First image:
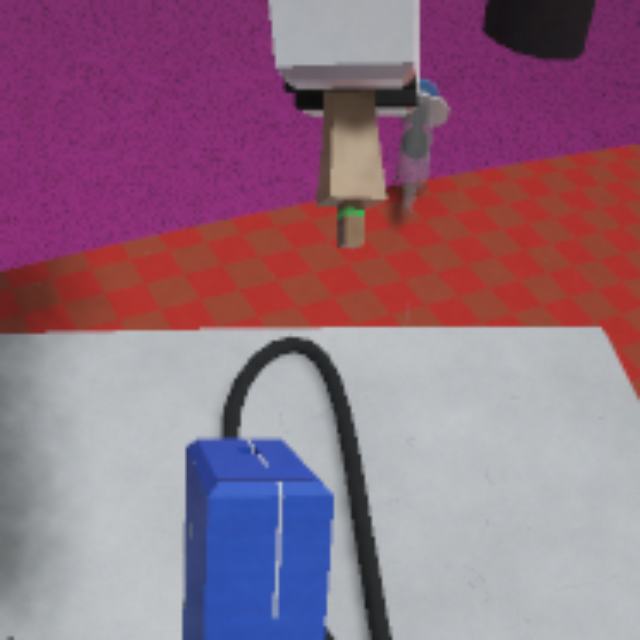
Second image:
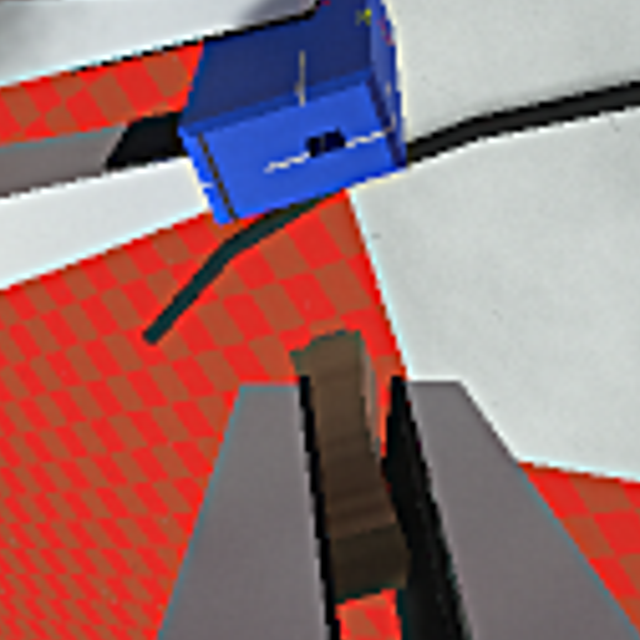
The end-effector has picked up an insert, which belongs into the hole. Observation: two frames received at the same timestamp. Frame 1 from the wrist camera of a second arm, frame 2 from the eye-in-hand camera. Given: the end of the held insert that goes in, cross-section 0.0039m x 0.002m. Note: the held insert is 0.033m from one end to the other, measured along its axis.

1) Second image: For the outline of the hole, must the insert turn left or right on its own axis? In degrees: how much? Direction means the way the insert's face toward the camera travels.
Can't tell exactly from this view: probably between 6 degrees left and 27 degrees right. I'd look again from closer, or from another side.

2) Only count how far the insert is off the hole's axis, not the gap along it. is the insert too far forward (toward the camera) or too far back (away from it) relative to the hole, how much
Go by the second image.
too far back, 10.6 mm

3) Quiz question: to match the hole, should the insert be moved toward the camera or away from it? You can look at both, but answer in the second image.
Toward it
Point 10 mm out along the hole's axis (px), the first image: (251, 362)
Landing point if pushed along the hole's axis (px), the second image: (333, 230)

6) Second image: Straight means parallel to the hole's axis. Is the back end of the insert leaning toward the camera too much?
Yes

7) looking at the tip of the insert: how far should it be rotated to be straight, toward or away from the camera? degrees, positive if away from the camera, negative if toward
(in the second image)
-2°
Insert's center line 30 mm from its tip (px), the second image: (360, 537)
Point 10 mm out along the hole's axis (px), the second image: (324, 183)
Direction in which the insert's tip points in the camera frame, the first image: [-0.01, 1.00, 0.07]
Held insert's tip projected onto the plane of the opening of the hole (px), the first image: (342, 455)
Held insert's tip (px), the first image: (350, 246)
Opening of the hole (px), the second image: (325, 143)

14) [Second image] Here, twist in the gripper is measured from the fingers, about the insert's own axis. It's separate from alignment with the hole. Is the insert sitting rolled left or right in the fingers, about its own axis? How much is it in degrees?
Can't tell exactly from this view: somewhere between 37 degrees left and 4 degrees left. I'd look again from closer, or from another side.

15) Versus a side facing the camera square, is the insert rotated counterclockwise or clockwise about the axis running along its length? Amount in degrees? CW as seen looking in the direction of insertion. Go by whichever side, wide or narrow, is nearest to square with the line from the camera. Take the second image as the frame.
Hard to tell from this view: probably between 10 degrees clockwise and 26 degrees counterclockwise. I'd look again from closer, or from another side.
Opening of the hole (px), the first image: (248, 450)
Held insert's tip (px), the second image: (330, 341)
